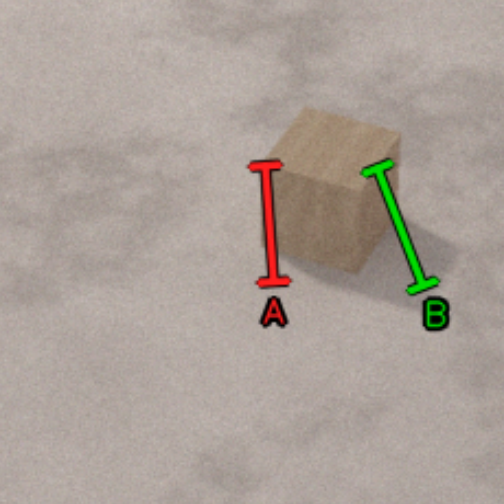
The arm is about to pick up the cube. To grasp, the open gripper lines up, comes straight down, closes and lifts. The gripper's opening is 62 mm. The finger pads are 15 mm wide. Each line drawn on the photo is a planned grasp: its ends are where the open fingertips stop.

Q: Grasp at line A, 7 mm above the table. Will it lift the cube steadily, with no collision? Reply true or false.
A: false
